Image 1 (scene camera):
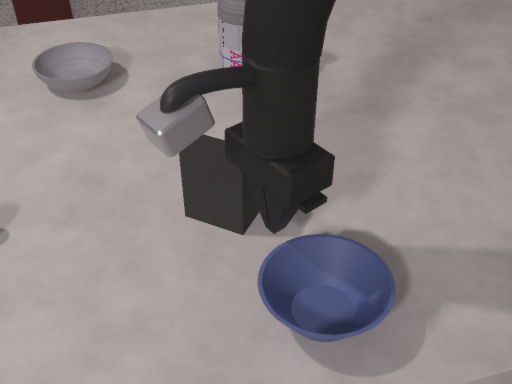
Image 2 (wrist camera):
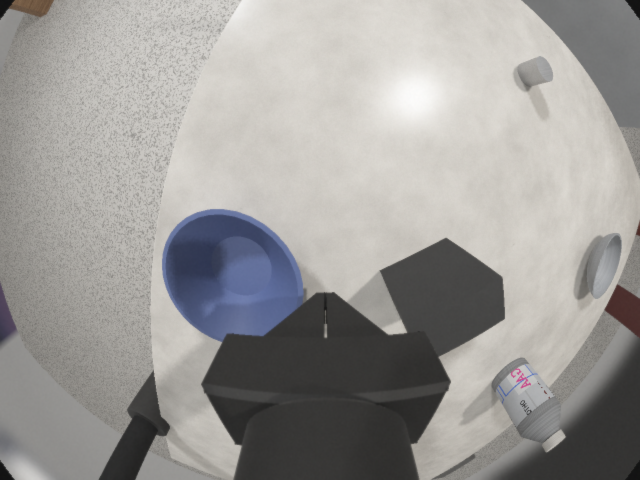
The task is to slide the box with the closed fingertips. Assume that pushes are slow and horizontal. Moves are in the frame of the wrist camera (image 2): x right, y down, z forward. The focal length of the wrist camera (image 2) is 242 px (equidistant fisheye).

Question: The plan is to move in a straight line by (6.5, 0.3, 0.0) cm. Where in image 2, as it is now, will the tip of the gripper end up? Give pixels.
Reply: (422, 300)

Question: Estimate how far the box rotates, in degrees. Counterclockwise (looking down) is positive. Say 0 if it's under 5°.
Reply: 0

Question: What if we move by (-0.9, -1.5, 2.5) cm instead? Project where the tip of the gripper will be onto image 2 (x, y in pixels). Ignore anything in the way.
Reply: (312, 270)

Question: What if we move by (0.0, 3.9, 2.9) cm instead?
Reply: (324, 338)

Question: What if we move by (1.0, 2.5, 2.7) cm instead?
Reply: (337, 323)

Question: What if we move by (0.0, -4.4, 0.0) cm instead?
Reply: (325, 229)

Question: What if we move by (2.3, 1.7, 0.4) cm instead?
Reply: (360, 322)

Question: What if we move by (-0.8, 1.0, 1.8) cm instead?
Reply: (314, 307)

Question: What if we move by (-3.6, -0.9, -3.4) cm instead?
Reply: (254, 297)

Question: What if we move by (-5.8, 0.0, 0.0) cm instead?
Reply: (236, 297)
